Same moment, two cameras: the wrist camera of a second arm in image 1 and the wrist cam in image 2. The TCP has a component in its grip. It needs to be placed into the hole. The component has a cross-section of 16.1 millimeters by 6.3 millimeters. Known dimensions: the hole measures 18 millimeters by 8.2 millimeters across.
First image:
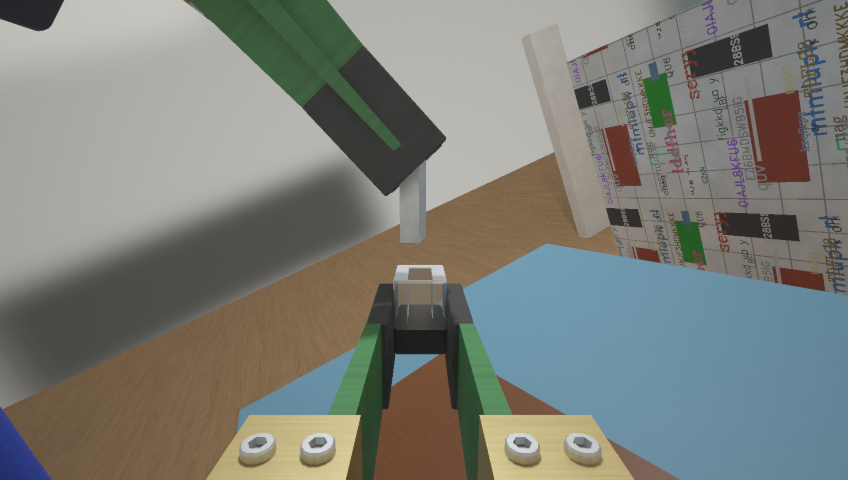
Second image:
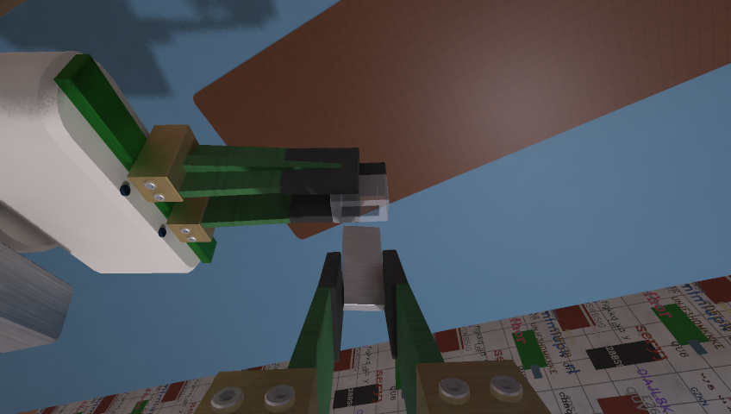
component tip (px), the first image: (413, 239)
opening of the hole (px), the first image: (420, 273)
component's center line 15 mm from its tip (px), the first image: (413, 195)
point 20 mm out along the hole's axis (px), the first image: (420, 215)
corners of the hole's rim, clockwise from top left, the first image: (409, 267), (431, 267), (432, 279), (407, 279)
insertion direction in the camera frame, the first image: [0.00, 0.99, 0.16]
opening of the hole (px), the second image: (360, 211)
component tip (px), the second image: (360, 230)
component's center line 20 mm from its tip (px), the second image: (362, 270)
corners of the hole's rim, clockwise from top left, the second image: (340, 207), (379, 205), (378, 216), (341, 217)
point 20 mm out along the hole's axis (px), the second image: (361, 248)
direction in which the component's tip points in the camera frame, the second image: [-0.03, -0.80, 0.59]
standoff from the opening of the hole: 11.7 mm
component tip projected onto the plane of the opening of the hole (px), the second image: (360, 208)
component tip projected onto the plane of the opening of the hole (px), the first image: (413, 273)

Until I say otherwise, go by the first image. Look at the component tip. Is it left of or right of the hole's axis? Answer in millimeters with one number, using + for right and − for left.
-2.2

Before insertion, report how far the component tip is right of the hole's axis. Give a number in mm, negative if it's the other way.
-2.2

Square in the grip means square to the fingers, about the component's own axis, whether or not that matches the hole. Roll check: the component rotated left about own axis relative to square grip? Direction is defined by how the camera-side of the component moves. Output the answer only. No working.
yes

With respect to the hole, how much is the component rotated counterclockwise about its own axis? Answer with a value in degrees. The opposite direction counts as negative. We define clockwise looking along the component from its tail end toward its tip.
-8
